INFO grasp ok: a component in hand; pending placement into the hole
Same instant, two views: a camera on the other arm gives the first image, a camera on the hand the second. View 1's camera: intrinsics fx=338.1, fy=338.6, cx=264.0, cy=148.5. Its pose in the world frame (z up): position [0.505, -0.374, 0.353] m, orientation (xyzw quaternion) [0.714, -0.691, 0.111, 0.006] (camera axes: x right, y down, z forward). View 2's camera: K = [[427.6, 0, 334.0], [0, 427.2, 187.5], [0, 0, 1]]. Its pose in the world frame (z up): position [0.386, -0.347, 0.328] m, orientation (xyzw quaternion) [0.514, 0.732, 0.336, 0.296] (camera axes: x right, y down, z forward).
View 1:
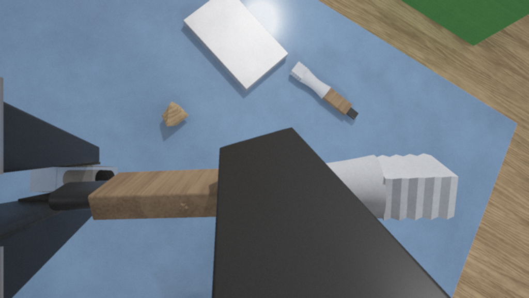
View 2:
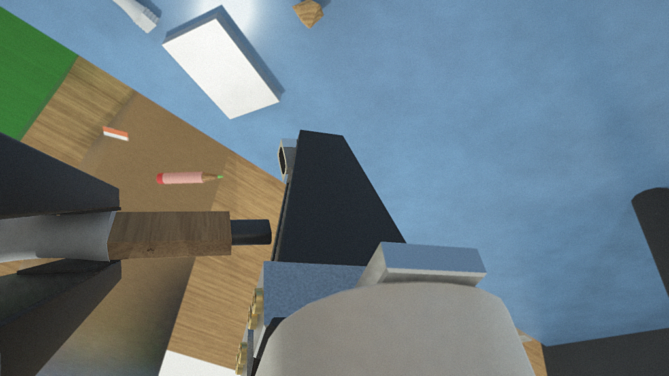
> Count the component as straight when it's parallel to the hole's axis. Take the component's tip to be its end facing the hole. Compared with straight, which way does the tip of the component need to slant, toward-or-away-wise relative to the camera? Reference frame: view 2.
Away from the camera

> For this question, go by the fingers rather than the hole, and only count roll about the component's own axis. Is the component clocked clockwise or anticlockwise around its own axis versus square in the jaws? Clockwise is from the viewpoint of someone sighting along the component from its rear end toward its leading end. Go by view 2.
Clockwise

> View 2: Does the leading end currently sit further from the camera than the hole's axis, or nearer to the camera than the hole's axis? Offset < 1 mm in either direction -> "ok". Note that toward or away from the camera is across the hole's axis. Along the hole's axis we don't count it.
Nearer

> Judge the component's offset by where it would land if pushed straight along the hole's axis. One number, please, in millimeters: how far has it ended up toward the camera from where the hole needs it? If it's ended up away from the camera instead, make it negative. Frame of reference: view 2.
+23.4 mm

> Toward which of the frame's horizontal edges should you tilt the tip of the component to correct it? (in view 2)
Toward the top edge

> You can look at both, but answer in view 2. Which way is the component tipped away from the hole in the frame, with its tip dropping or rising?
dropping

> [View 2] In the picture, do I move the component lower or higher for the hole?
Move it higher in the picture.

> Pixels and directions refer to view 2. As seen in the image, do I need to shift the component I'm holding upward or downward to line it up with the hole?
upward

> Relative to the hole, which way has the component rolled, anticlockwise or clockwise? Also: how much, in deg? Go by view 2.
Anticlockwise, 23 degrees
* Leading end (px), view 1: (61, 196)
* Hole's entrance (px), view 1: (105, 178)
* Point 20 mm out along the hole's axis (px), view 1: (158, 178)
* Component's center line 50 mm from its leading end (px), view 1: (257, 189)
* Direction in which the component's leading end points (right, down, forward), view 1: [-1.00, 0.04, 0.08]
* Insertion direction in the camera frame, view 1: [-0.99, 0.01, 0.15]
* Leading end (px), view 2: (269, 231)
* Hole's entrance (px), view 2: (282, 160)
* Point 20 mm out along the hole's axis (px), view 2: (228, 160)
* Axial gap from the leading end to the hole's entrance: 10.4 mm
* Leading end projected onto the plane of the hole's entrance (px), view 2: (301, 229)
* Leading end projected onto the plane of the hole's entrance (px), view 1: (25, 195)

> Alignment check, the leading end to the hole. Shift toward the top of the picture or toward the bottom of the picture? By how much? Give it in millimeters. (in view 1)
Up, 5.1 mm

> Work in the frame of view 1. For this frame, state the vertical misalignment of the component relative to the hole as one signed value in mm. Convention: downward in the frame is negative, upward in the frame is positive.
-5.1 mm
